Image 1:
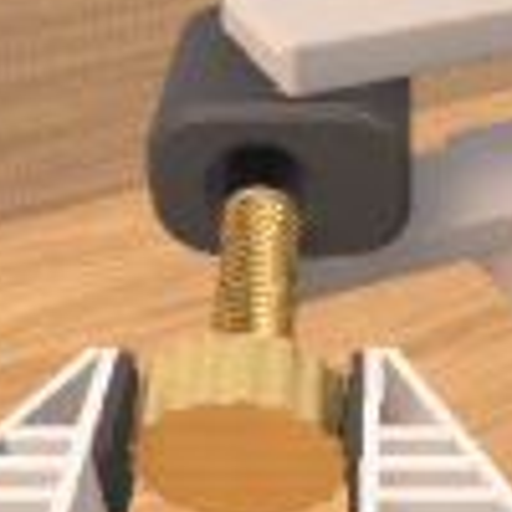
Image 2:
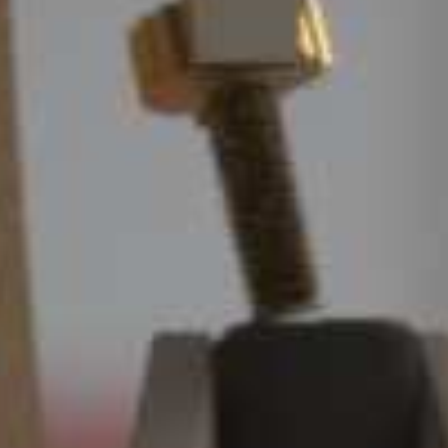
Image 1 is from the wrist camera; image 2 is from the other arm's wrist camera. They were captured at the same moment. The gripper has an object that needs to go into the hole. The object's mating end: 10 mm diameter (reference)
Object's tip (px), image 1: (262, 213)
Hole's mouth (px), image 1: (262, 191)
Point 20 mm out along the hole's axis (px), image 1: (248, 288)
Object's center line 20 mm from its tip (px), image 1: (251, 336)
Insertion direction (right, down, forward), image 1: [0.00, -0.68, 0.73]
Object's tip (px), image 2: (288, 315)
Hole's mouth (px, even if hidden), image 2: (305, 330)
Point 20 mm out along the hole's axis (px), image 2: (300, 167)
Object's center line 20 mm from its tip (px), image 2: (252, 156)
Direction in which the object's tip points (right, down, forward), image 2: [0.22, 0.98, 0.05]
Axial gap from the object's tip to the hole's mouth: 1.8 mm
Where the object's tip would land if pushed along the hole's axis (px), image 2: (288, 330)
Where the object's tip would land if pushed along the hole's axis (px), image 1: (263, 205)

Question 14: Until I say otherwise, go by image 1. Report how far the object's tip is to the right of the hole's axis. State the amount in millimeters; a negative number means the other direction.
0.4

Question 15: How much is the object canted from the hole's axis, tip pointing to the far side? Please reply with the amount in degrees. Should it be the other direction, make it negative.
-11

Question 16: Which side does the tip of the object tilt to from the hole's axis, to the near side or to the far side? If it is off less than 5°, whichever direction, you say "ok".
Near side

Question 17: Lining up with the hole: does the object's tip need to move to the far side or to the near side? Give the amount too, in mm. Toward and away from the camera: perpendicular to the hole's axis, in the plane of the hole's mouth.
Near side, 2.0 mm

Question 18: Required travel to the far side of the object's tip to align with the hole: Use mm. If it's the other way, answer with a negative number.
-2.0

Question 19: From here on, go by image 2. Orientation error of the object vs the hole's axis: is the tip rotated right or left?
Right

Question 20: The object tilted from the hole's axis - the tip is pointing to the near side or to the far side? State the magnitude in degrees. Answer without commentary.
Far side, 1°

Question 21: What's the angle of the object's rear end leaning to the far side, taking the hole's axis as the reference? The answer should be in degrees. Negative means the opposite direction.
-1
